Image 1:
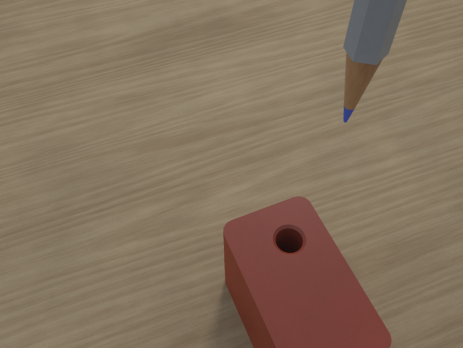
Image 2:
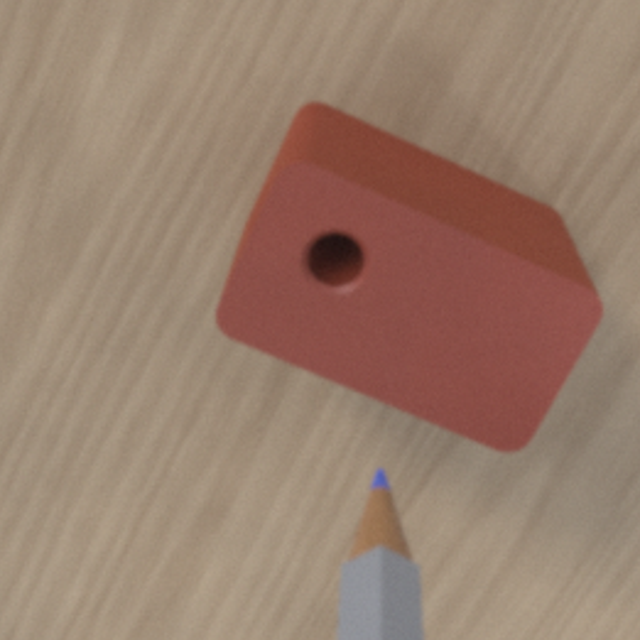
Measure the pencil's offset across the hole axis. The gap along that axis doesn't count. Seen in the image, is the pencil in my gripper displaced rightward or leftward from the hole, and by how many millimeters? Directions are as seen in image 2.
Rightward, 8.0 mm
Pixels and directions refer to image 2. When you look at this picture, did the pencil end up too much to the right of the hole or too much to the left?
right
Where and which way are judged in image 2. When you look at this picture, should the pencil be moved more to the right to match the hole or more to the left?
left
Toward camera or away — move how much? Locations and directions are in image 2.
0.8 mm away from the camera.
